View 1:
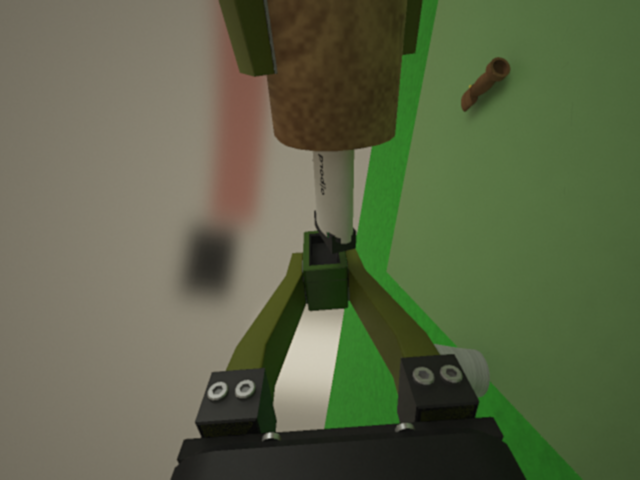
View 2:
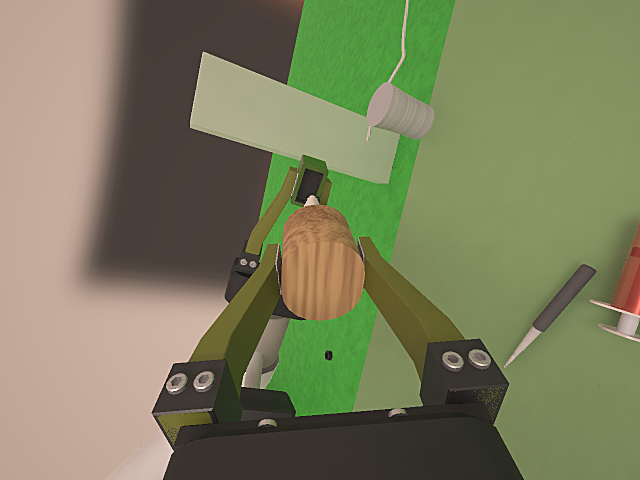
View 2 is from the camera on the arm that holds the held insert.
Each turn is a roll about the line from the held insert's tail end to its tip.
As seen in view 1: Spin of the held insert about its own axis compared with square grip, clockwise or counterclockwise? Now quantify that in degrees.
7° clockwise

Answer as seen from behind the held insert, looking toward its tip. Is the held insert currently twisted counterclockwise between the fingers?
No

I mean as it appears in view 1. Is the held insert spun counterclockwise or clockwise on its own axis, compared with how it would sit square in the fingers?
Clockwise
